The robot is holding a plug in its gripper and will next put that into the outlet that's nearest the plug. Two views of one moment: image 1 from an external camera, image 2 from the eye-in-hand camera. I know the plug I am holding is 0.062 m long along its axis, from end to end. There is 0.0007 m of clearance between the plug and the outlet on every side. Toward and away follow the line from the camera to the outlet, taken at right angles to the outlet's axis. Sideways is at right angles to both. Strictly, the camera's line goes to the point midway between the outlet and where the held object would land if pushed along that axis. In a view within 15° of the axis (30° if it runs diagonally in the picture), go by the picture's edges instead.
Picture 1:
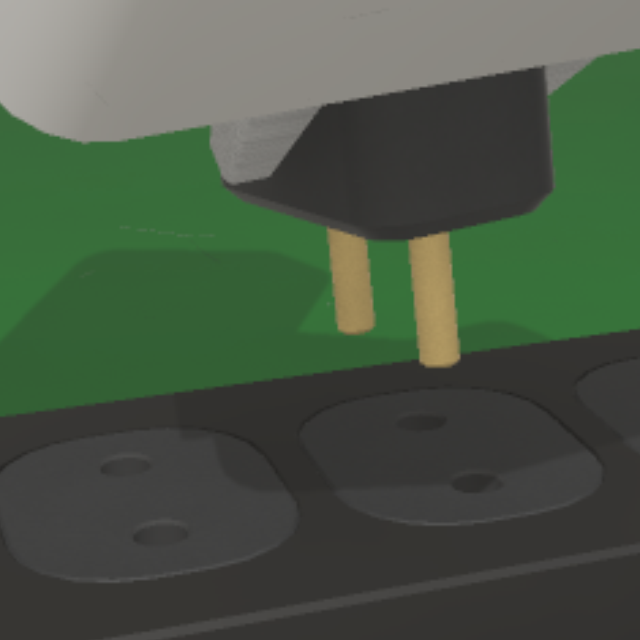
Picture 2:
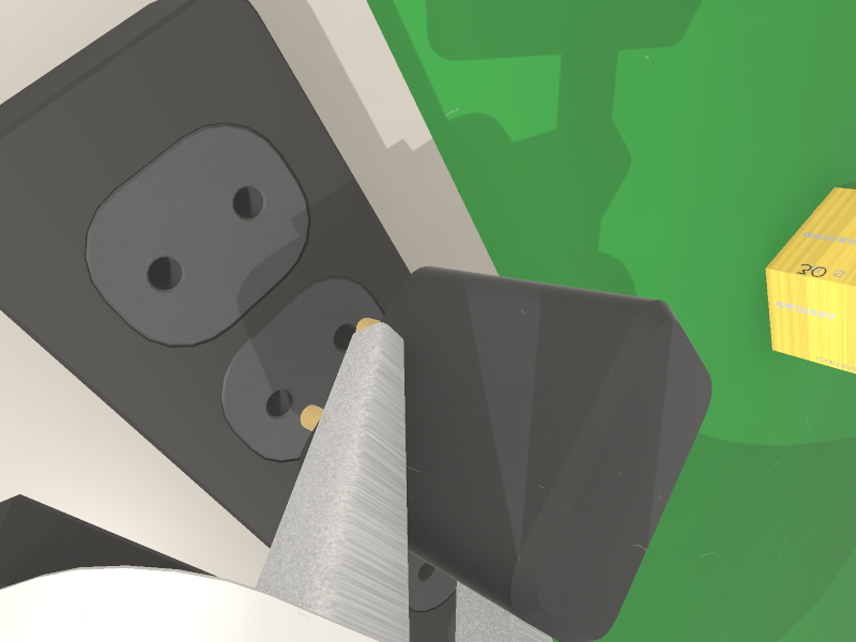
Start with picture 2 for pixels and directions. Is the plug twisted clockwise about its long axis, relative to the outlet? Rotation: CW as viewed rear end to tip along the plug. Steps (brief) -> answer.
Across its tip, its midline runs from (302, 426) to (369, 319)
Matched to the outlet, that would run from (295, 419) to (375, 327)
So it's rolled about 11° counterclockwise
So: no

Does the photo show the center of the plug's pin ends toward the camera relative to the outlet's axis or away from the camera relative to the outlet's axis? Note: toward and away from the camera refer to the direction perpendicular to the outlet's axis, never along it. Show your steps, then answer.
Picture 2: tip at (337, 371), outlet at (314, 370)
Picture 1: tip at (397, 346), outlet at (447, 449)
Let g be the gap along the axis, d the offset away from picture 2's camera, and s the offset downward in picture 2
s ≈ -1.9 mm
In picture 2 it looks 3.7 mm out along the axis: 0.6 g + 0.8 d + 0.01 s = 3.7
In picture 1 it looks 11.6 mm out along the axis: 0.92 g + 0.24 d - 0.31 s = 11.6
Solving: g = 13.4 mm, d = -5.4 mm
So: toward

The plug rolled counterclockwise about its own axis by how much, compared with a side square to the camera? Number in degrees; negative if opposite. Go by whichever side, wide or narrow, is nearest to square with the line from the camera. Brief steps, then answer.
Across its tip, its midline runs from (302, 426) to (369, 319)
Square to the camera, that would run from (314, 431) to (358, 312)
So it's rolled about 15° clockwise
So: -15

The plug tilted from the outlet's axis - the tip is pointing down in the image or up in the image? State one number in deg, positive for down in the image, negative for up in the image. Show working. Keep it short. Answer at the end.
Tip at (337, 371)
50 mm back along its center line: (556, 450)
If it were straight, that would be at (543, 488)
The difference has a component of 38.8 px up in the image
At about 7.59 px/mm, that's 38.8 / 7.59 = 5.1 mm
Its rear end leans asin(5.1 / 50) = 6° that way, so its tip points down in the image
So: +6

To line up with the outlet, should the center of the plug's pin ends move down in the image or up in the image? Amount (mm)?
down, 1.9 mm
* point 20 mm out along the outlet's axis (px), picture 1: (445, 285)
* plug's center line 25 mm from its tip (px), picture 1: (375, 129)
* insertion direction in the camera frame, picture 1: [0.01, 0.96, 0.28]
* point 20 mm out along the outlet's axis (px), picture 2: (371, 403)
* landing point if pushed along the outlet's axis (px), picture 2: (299, 350)
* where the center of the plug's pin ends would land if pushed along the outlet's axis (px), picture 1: (398, 456)

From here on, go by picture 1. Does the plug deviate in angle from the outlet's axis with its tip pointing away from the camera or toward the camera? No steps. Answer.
toward

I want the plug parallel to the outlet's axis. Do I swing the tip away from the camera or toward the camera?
away
